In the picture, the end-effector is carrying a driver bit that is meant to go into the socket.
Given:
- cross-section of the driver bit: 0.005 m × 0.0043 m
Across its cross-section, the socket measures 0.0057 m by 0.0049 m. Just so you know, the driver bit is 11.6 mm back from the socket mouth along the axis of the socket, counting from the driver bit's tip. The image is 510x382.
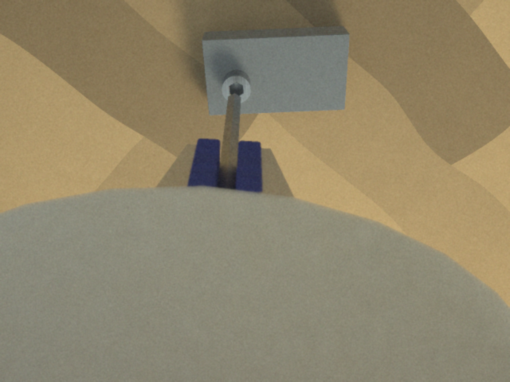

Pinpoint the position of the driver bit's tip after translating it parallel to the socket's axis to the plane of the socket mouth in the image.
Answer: [235, 88]
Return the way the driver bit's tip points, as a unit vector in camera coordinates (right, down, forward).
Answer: [-0.01, -0.52, 0.85]
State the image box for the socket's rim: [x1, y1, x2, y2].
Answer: [229, 82, 243, 97]
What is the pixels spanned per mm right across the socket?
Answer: 2.8
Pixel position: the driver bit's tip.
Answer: [234, 100]
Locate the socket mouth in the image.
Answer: [236, 89]
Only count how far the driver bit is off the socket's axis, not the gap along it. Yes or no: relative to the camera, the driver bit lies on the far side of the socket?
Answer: No
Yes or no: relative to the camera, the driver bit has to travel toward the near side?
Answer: No
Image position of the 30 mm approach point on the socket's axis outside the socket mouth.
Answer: [234, 124]
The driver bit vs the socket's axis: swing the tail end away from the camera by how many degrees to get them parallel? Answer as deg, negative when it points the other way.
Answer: 0
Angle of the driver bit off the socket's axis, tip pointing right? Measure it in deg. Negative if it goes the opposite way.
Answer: 1
